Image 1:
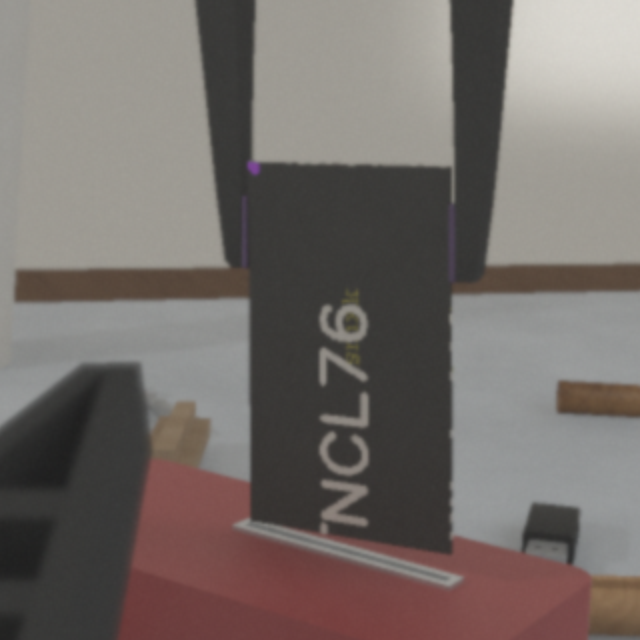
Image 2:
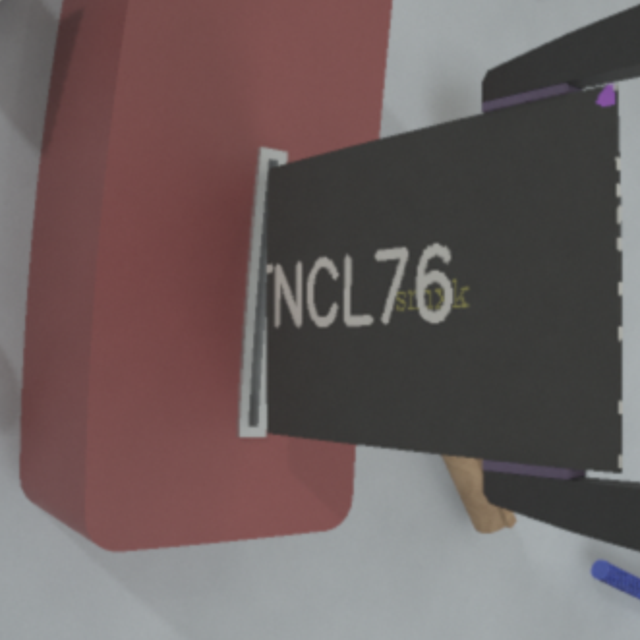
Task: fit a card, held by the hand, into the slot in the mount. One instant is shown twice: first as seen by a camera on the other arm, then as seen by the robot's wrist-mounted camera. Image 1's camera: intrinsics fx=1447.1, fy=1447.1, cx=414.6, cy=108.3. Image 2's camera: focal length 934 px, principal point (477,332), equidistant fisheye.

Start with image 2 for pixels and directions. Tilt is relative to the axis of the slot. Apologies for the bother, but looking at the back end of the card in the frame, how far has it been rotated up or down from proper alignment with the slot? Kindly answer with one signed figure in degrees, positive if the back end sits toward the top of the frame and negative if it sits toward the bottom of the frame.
+4°

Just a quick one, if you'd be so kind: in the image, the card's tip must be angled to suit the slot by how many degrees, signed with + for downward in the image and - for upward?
-4°

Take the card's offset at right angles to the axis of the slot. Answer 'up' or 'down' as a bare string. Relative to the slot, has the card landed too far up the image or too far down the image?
down

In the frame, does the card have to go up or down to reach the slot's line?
It has to go up in the frame.

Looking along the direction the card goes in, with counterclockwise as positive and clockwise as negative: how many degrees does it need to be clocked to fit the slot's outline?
-2°

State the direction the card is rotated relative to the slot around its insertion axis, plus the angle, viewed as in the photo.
counterclockwise, 2°

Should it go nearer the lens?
No
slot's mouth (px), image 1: (343,550)
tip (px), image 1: (347,537)
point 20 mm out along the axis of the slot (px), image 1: (349,465)
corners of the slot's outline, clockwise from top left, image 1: (244,524), (250,522), (451,577), (445,581)
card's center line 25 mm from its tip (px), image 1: (347,429)
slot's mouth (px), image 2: (261,292)
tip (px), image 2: (267,300)
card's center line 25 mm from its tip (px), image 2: (342,294)
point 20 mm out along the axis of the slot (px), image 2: (319,295)
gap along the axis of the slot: 3.5 mm
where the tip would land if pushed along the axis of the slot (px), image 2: (258,299)
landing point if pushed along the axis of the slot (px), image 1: (347,552)
